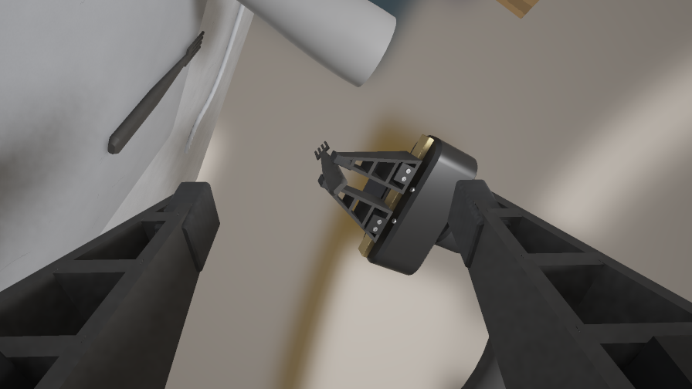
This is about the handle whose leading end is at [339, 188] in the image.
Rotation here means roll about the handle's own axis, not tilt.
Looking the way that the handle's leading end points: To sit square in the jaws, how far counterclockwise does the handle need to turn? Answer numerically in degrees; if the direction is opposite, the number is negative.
-18
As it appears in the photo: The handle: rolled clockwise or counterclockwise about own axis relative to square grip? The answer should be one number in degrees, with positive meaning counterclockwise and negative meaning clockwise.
-18
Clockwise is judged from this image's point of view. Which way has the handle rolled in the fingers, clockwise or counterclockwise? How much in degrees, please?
clockwise, 18°
